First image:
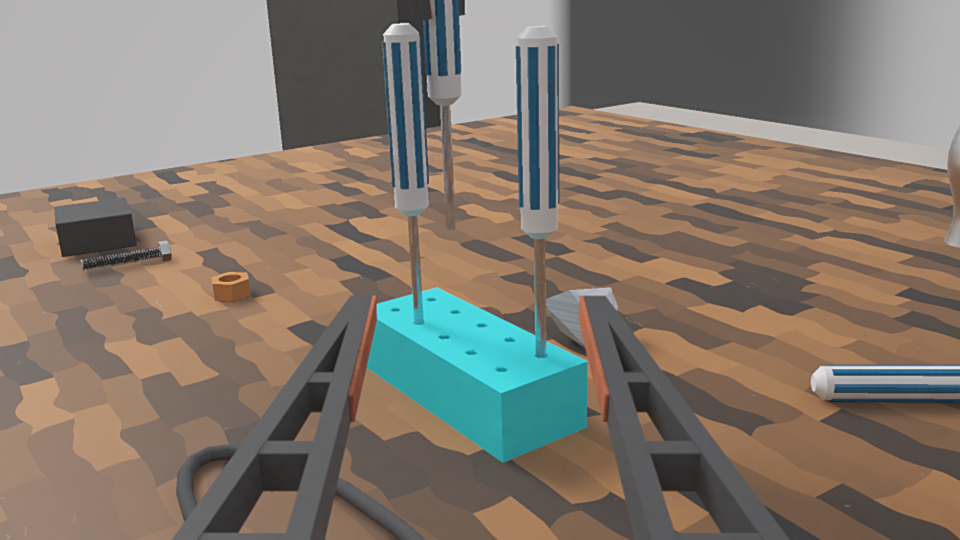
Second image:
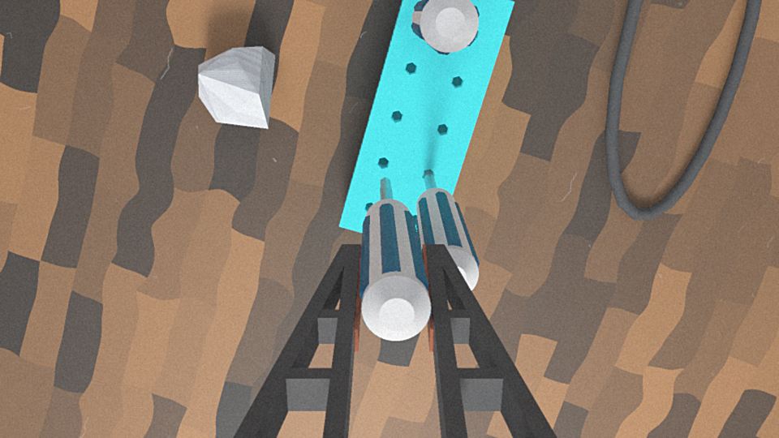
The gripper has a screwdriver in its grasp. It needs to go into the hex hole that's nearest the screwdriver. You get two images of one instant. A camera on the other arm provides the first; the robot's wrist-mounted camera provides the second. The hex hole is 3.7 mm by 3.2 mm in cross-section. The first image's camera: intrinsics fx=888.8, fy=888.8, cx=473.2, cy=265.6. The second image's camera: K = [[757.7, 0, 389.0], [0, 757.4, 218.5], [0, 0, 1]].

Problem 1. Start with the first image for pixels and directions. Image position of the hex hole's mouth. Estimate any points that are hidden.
x=455, y=311
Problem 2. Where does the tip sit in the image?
x=451, y=229
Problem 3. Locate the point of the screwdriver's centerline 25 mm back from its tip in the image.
x=447, y=159
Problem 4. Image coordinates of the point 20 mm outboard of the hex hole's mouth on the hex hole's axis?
x=453, y=259
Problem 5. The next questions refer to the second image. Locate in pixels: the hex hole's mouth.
x=383, y=162
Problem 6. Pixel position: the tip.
x=385, y=182
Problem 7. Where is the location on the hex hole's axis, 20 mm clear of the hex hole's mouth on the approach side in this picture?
x=382, y=175
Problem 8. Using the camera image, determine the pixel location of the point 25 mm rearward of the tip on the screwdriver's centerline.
x=386, y=201
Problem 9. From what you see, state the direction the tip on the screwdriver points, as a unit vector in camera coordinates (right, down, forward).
[-0.02, -0.24, 0.97]
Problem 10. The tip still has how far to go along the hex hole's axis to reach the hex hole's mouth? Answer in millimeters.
31 mm
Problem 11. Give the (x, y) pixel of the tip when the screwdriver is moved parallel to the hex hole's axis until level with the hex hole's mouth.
x=385, y=162
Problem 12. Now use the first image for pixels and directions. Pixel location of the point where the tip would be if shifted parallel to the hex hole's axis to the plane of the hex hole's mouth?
x=454, y=312
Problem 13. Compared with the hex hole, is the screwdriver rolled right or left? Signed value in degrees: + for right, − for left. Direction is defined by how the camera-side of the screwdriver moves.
16
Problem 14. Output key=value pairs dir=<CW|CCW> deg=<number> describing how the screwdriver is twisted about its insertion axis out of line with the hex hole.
dir=CCW deg=16
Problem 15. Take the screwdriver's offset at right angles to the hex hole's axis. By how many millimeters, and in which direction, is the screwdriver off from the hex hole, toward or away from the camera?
1 mm toward the camera
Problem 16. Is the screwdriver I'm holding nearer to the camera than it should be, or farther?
It's nearer than it should be.
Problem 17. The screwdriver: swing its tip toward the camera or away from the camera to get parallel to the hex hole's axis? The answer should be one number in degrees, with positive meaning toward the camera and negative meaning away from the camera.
2
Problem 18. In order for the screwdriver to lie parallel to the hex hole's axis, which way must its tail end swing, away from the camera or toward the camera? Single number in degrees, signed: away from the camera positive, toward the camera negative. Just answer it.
2
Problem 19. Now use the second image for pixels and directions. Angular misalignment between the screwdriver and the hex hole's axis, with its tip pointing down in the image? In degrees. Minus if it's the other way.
1
